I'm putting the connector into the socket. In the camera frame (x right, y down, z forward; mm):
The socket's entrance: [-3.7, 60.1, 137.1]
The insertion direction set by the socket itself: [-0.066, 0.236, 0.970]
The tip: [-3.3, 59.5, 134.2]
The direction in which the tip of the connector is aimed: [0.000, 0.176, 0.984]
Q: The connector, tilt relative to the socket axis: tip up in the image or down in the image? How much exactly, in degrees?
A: 4 deg up
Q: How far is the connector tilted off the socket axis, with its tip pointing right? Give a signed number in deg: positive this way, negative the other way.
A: 4
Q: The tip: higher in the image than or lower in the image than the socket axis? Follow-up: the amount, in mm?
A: 0 mm
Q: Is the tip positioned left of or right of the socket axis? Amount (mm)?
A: 0 mm
